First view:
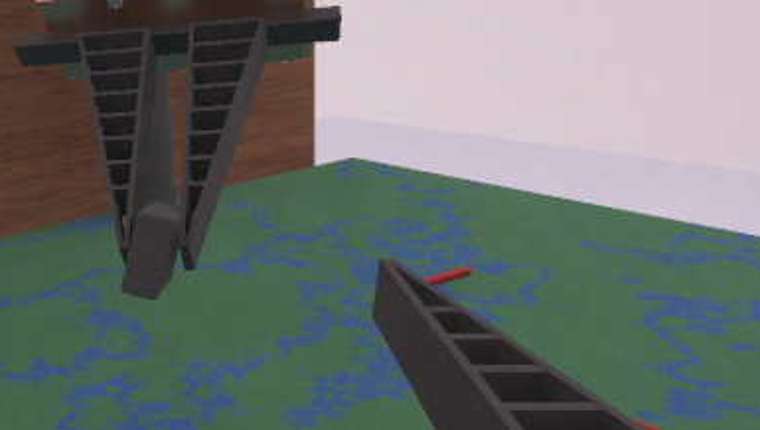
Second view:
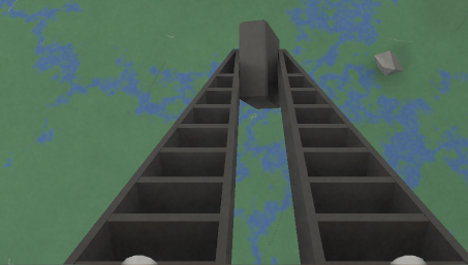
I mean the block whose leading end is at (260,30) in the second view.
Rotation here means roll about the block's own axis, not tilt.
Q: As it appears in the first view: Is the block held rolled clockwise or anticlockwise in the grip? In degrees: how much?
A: 16.2° clockwise
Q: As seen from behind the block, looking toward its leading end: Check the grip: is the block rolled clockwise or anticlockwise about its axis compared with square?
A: anticlockwise
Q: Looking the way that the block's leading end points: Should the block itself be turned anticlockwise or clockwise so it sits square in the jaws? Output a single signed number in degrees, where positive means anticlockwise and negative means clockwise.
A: -16.2
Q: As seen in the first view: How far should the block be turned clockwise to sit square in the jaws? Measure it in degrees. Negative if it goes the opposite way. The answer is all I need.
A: -16.2
